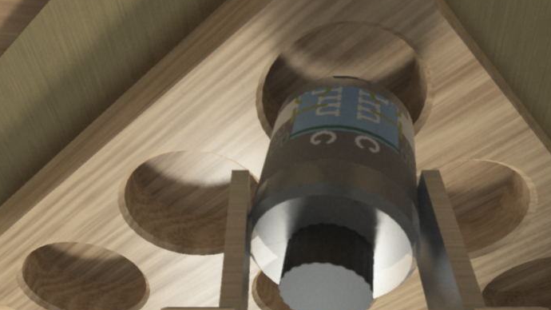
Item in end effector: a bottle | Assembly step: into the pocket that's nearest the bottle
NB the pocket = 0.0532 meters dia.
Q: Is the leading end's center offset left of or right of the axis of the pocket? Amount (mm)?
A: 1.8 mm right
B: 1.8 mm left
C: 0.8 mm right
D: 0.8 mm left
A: B
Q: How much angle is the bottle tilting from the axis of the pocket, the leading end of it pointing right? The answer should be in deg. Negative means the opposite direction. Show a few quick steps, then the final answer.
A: Leading end at (343, 131)
50 mm back along its center line: (330, 250)
If it were straight, that would be at (362, 255)
The difference has a component of 31.2 px left
At about 4.01 px/mm, that's 31.2 / 4.01 = 7.8 mm
Its back end leans asin(7.8 / 50) = 9° that way, so its leading end points right
Answer: 9
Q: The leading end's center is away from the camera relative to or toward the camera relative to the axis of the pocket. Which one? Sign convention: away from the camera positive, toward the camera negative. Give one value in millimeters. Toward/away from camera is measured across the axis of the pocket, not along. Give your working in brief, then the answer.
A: Leading end at (343, 131), pocket at (344, 102)
Gap along the axis ≈ 4.8 mm
Pushed straight in, it lands at (342, 122)
Its miss has a component of 19.3 px away from the camera
Scale that way ≈ 2.46 px/mm
Offset = 19.3 / 2.46 = 7.8 mm
Answer: 7.8
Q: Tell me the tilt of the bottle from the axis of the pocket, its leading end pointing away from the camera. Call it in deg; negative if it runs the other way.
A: 3
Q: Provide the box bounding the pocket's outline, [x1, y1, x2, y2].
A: [262, 27, 428, 163]
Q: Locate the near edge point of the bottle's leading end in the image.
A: (335, 78)
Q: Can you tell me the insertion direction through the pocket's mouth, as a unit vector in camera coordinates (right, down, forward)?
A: [0.00, -0.63, 0.77]
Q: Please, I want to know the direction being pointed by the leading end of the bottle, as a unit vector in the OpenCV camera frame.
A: [0.16, -0.61, 0.78]
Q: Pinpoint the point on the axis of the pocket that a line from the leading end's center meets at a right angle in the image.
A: (346, 111)
